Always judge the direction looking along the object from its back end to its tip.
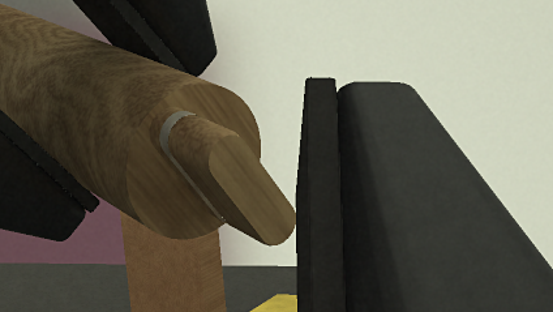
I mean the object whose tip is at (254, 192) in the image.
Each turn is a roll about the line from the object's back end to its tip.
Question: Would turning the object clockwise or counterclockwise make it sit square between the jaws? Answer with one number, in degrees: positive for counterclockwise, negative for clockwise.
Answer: -4

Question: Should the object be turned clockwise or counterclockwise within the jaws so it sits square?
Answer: Clockwise
